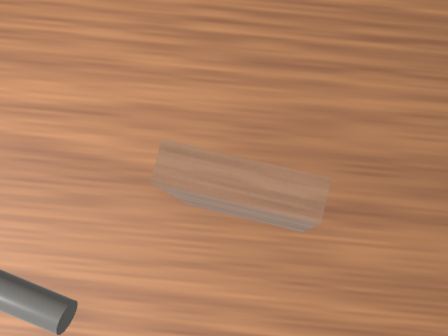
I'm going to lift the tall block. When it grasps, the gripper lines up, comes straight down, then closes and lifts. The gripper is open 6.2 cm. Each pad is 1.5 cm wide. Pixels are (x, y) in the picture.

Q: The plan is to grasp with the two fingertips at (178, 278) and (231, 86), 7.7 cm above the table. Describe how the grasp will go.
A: The fingers miss it, and close on air.
